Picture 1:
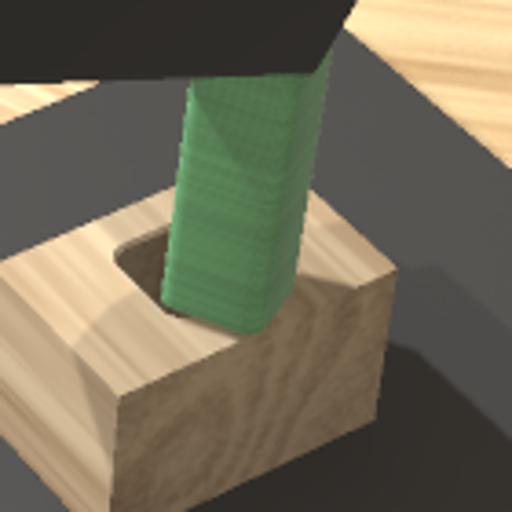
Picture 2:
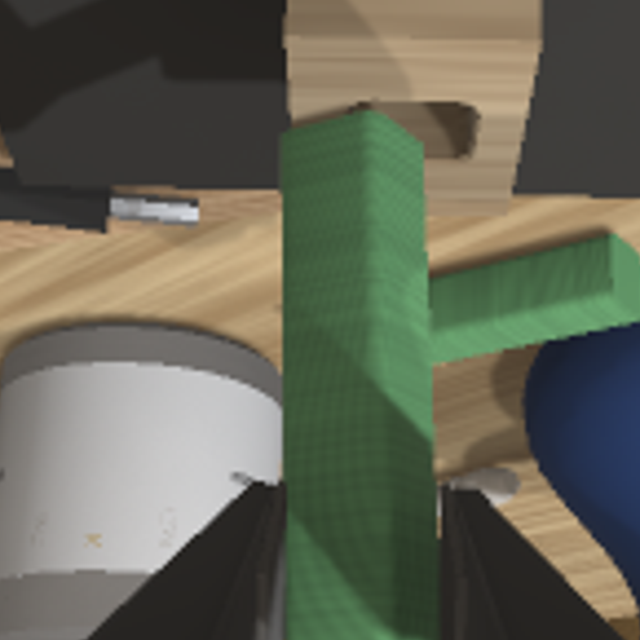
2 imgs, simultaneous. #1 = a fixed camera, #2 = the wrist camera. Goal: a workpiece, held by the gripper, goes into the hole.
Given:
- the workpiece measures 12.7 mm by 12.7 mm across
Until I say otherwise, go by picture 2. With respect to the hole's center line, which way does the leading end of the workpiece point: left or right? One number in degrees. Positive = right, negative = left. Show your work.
Leading end at [352, 141]
50 mm back along its center line: [363, 597]
If it were straight, that would be at [340, 590]
The difference has a component of 22.4 px right
At about 10.05 px/mm, that's 22.4 / 10.05 = 2.2 mm
Its tail end leans asin(2.2 / 50) = 3° that way, so its leading end points left
=> -3

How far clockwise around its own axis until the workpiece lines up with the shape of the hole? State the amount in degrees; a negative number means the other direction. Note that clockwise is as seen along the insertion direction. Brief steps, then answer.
Across its leading end, its midline runs from [303, 153] to [403, 129]
Matched to the hole, that would run from [295, 142] to [409, 140]
So it's rolled about 29° counterclockwise
=> +29

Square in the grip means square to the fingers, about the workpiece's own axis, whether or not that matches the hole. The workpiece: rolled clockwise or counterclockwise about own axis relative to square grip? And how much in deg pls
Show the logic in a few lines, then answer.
Across its leading end, its midline runs from [303, 153] to [403, 129]
Square in the fingers, that would run from [295, 142] to [409, 140]
So it's rolled about 29° counterclockwise
=> 29° counterclockwise

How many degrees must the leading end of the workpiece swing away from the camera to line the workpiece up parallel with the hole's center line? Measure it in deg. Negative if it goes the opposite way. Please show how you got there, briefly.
If it were straight, the workpiece would be seen about 62° from end-on
It's seen about 66° from end-on
Its tail end leans 66 - 62 = 4° away from the camera, so its leading end points towards the camera
=> +4
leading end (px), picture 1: [228, 291]
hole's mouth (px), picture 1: [188, 265]
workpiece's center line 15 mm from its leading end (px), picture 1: [243, 188]
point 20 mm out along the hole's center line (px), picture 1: [201, 136]
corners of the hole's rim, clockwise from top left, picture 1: [108, 253], [200, 213], [269, 278], [176, 320]
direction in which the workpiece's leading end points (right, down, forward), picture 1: [-0.04, 0.79, 0.61]
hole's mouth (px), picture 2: [411, 133]
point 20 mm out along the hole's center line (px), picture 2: [410, 301]
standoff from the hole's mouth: 0.7 mm
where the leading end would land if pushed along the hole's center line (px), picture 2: [352, 135]
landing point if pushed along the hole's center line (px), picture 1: [227, 296]
